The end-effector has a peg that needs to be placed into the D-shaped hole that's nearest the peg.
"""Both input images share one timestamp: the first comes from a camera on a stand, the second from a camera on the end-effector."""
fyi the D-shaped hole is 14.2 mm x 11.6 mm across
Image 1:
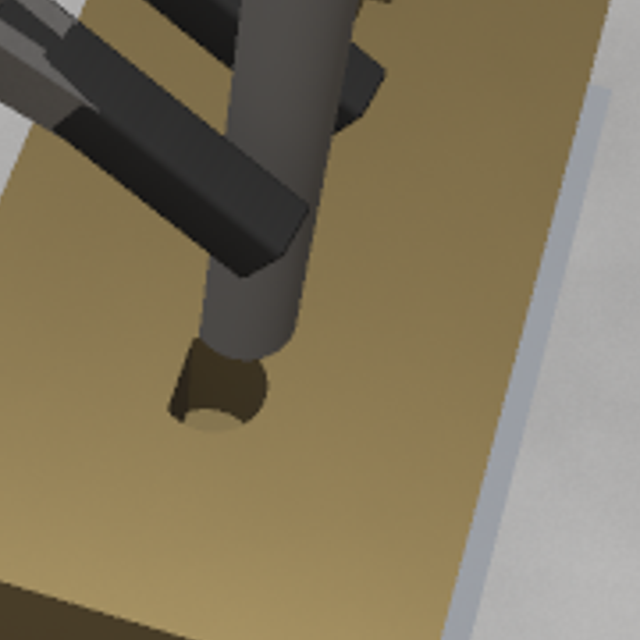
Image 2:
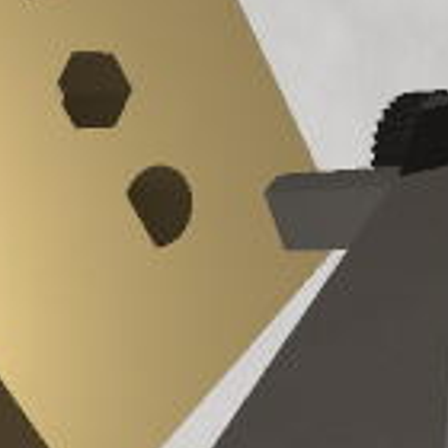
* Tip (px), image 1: [244, 315]
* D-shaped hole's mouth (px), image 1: [212, 383]
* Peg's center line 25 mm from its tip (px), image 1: [263, 193]
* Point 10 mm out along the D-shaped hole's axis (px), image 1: [216, 343]
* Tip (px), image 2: [288, 211]
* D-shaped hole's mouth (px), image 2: [159, 205]
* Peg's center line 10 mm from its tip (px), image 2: [334, 210]
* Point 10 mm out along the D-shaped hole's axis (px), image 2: [198, 206]
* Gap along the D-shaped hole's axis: 25.3 mm
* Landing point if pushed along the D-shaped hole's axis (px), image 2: [185, 210]
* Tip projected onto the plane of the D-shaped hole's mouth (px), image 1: [234, 418]
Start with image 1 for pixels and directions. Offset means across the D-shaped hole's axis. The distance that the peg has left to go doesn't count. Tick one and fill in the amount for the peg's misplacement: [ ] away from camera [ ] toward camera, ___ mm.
Toward camera, 4.9 mm
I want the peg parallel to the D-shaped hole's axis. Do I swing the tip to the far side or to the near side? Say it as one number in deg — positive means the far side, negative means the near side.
1
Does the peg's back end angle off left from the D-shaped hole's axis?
No
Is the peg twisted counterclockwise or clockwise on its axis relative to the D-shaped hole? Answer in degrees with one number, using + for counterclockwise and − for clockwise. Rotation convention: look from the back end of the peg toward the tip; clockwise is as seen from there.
-9
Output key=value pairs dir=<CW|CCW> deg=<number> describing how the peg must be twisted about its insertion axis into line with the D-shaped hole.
dir=CCW deg=9
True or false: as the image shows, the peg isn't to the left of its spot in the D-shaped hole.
True
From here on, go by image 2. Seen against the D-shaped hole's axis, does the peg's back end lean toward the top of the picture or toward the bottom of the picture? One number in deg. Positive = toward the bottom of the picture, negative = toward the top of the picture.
-2
